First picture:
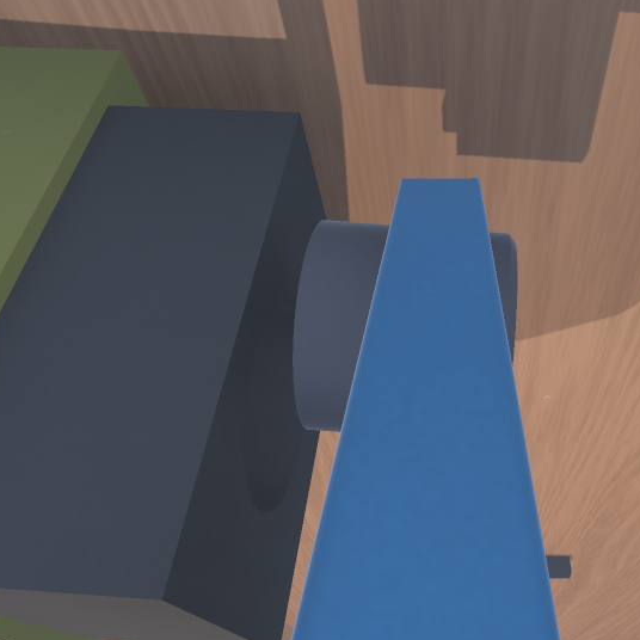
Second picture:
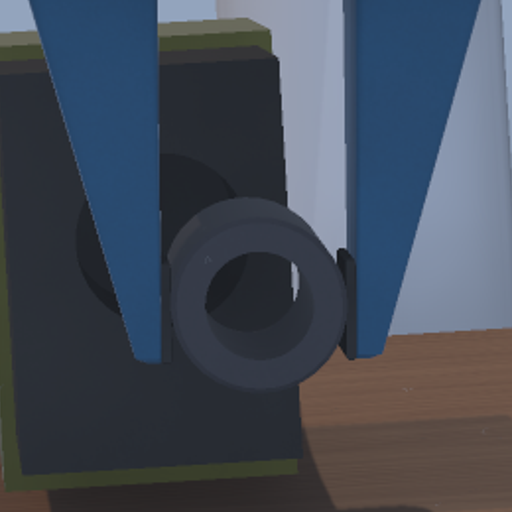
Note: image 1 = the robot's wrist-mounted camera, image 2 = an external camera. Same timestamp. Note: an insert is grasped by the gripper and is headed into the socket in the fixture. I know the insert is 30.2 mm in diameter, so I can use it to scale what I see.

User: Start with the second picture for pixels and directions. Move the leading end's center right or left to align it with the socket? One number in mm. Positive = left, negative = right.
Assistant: 14.7
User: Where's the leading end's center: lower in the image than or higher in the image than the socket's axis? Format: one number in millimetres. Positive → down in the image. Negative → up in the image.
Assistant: 6.2
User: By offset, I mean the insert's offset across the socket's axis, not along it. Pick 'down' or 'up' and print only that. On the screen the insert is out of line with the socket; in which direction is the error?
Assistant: down
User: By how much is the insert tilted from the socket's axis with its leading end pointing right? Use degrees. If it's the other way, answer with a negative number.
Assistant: 2
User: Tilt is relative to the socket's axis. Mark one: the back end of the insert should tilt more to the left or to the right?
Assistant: right
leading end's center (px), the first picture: [319, 324]
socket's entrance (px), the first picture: [279, 408]
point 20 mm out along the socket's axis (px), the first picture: [405, 415]
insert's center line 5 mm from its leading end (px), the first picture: [353, 327]
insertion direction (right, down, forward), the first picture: [-1.00, -0.05, 0.05]
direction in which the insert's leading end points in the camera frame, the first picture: [-1.00, -0.07, 0.01]
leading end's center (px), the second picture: [247, 280]
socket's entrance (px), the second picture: [162, 240]
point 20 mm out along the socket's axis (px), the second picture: [172, 256]
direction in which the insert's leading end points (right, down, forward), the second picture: [0.04, 0.00, 1.00]
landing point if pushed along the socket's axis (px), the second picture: [242, 273]
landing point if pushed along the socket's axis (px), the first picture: [267, 322]
